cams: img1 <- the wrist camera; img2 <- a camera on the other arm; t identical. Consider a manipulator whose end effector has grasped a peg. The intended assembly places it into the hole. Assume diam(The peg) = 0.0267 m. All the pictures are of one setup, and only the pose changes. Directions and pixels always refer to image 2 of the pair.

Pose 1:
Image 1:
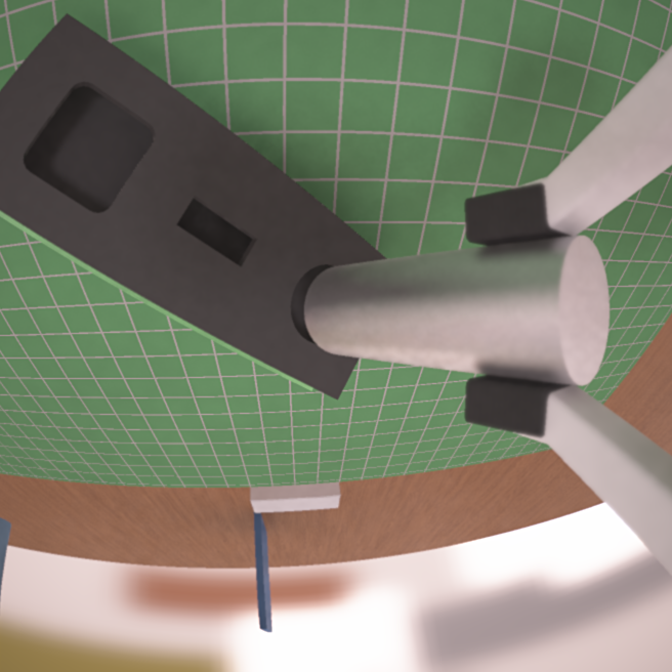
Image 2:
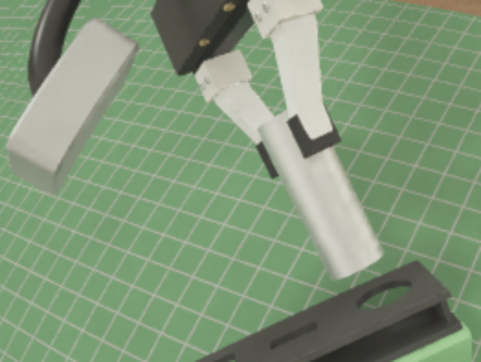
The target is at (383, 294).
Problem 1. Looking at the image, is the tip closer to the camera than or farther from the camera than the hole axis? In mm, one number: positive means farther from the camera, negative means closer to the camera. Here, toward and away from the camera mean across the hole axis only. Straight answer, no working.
-2.7
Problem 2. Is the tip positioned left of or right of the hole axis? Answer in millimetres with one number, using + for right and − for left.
-5.8

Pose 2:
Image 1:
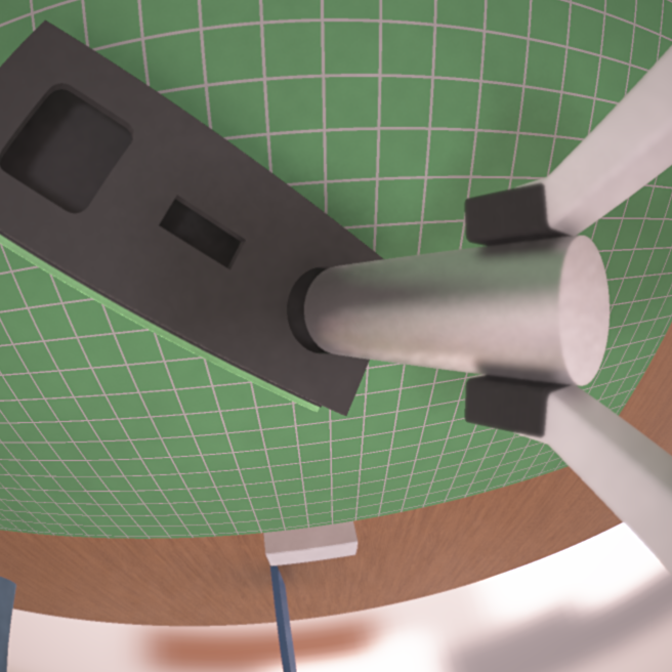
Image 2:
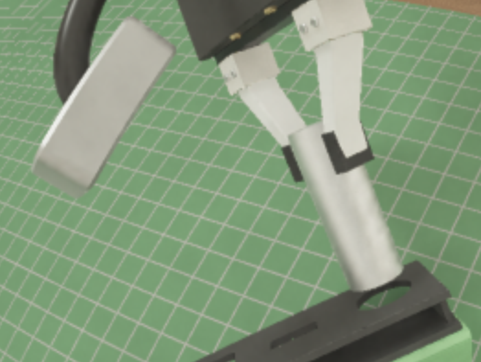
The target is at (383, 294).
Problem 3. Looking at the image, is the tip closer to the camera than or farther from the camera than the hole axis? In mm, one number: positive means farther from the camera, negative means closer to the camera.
0.0
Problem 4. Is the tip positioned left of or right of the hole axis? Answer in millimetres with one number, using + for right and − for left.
0.0

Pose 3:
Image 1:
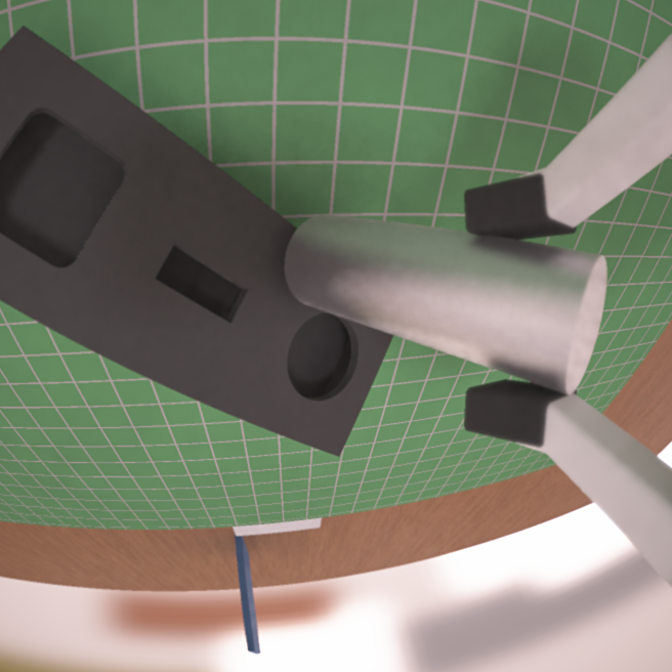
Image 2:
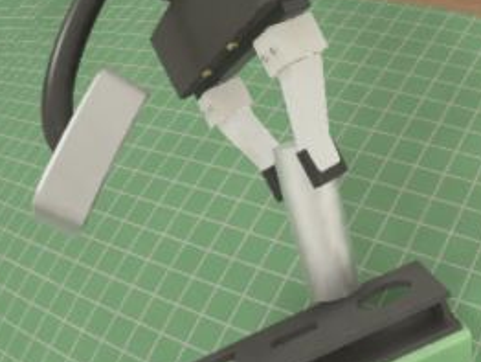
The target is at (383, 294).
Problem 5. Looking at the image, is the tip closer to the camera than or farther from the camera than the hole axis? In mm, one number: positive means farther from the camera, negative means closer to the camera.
22.3
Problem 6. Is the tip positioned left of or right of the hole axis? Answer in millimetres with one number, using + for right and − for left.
-20.4

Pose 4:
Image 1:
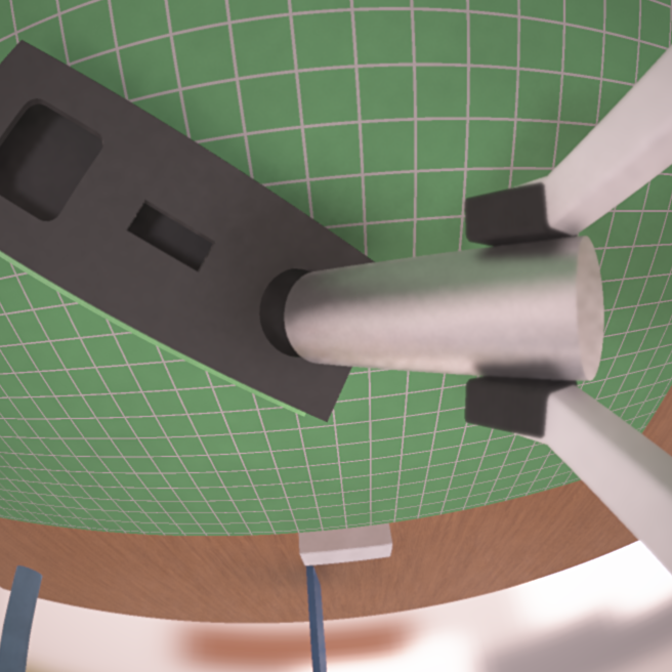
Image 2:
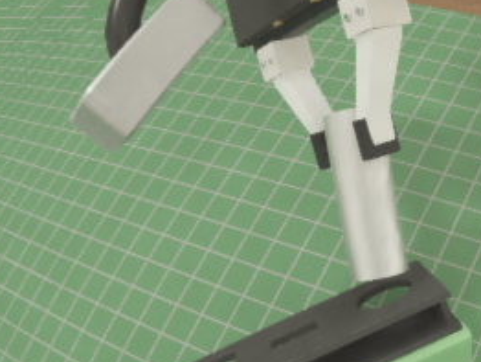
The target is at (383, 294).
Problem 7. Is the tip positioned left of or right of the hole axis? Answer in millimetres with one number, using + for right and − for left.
2.0

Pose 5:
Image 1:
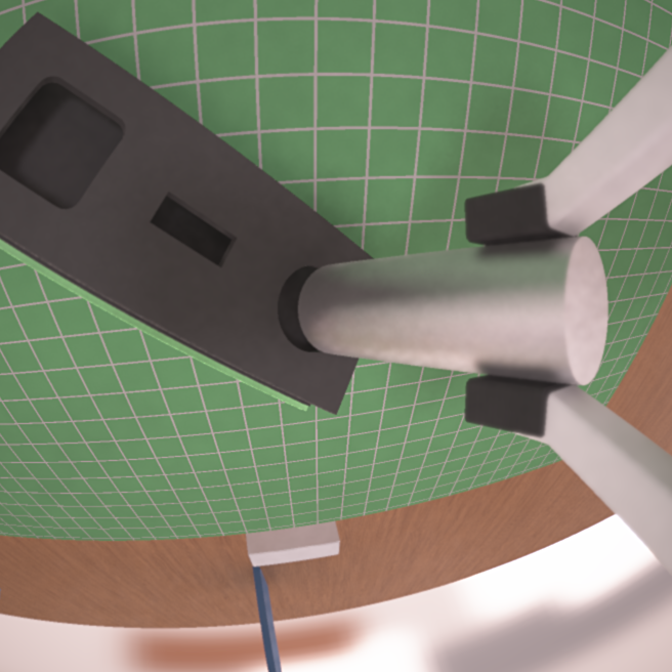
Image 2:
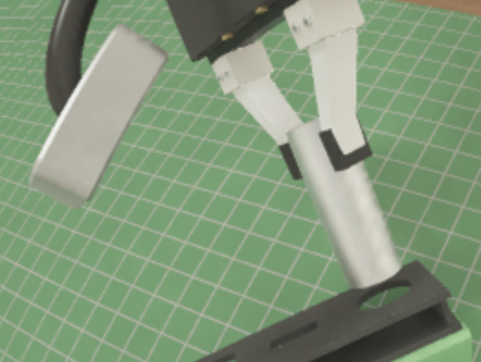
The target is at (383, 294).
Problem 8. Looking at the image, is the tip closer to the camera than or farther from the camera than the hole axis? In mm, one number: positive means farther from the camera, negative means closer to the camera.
-0.2
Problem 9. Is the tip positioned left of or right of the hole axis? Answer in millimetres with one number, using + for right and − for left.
-0.1
